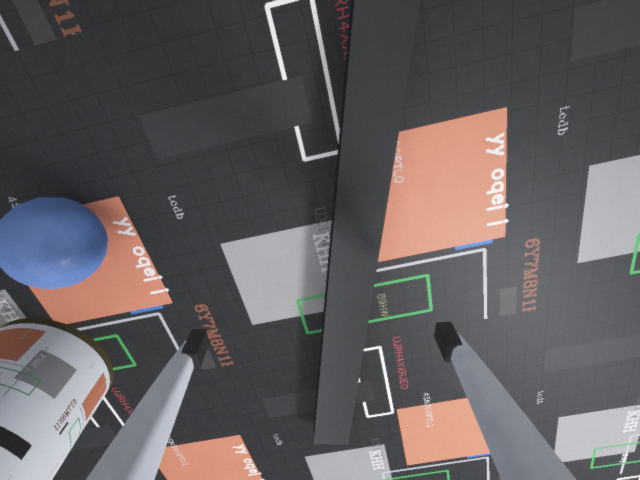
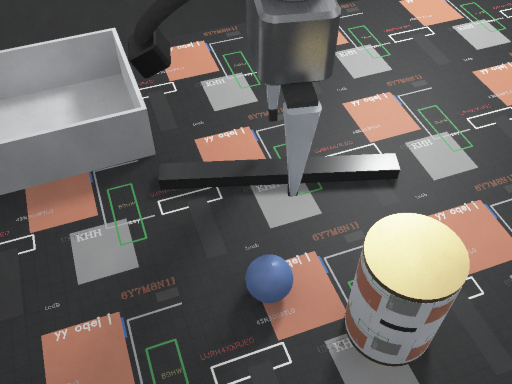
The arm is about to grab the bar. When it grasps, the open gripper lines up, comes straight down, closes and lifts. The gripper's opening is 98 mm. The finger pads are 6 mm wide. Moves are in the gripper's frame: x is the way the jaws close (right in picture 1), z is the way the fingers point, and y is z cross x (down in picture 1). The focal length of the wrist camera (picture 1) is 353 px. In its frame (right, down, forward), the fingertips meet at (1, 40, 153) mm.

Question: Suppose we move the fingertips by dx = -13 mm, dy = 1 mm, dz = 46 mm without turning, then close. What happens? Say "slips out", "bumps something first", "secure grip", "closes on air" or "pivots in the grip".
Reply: secure grip

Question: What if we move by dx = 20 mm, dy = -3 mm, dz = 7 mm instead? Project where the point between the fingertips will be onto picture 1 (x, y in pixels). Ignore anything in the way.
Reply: (365, 316)

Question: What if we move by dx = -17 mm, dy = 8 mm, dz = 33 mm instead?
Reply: (289, 303)

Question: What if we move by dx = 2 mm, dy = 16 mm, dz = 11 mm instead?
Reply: (325, 342)

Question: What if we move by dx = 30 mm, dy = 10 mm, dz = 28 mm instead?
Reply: (378, 308)

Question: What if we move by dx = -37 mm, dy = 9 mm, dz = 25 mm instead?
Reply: (247, 315)

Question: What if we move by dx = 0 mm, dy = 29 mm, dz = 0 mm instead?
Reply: (323, 379)

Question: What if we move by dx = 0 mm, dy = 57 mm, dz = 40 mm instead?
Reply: (322, 360)
